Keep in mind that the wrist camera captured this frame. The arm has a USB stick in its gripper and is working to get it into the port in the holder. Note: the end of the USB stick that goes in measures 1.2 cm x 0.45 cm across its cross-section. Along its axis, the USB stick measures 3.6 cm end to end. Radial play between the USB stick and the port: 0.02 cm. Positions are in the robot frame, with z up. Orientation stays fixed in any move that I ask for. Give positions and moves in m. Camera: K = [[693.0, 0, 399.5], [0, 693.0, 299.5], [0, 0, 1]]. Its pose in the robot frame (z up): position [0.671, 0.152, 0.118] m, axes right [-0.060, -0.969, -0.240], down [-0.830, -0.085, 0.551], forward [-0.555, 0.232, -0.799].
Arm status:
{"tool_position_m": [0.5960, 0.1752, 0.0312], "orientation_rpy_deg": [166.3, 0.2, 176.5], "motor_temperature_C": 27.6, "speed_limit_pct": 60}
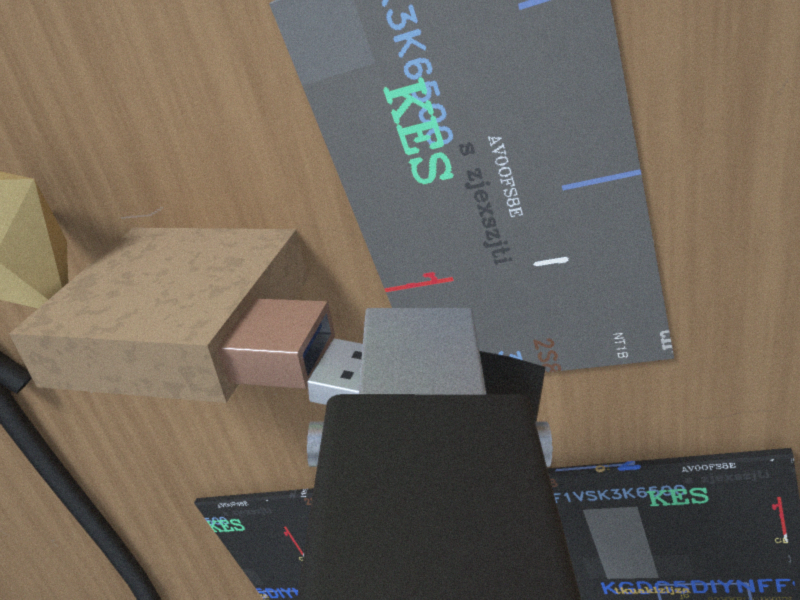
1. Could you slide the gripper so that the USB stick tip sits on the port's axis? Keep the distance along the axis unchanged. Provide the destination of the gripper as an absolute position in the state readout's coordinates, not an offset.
[0.5983, 0.1753, 0.0274]

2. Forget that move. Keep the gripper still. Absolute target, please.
[0.5960, 0.1752, 0.0312]

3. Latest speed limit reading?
60%
